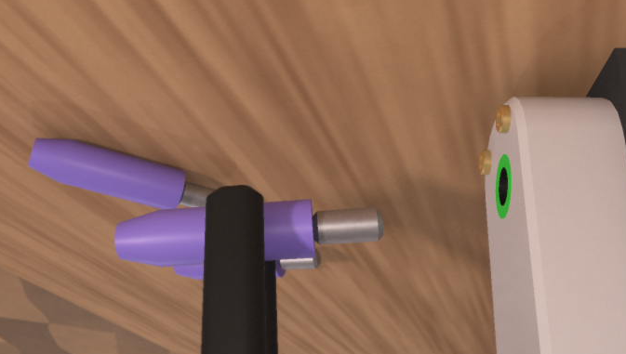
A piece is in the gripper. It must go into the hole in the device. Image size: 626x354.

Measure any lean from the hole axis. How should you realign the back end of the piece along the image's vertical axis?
Tilt it up

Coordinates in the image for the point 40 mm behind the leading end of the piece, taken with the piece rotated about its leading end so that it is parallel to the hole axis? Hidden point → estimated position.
(143, 212)

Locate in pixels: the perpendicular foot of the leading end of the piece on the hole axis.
(382, 182)

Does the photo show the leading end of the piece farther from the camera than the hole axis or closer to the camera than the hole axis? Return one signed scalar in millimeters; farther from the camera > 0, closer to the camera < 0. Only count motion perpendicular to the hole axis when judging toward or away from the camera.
-1.8

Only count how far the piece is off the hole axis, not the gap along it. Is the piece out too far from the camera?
No

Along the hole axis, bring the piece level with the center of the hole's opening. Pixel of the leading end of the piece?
(504, 229)

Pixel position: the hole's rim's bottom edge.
(502, 206)

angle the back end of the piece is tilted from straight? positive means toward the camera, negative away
+1.9°

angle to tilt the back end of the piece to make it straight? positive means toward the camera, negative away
-1.9°

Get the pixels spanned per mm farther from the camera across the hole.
1.5

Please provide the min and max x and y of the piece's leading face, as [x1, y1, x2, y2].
[380, 211, 383, 235]

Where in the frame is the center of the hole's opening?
(503, 186)

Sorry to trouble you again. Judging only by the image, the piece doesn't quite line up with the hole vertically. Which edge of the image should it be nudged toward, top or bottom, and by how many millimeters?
Top, 6.7 mm

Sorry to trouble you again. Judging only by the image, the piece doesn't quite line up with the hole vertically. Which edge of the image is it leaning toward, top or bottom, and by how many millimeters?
Bottom, 6.7 mm

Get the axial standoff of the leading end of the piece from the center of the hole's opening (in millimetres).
18.7 mm

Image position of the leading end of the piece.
(381, 223)

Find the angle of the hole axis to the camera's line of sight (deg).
77.2 degrees
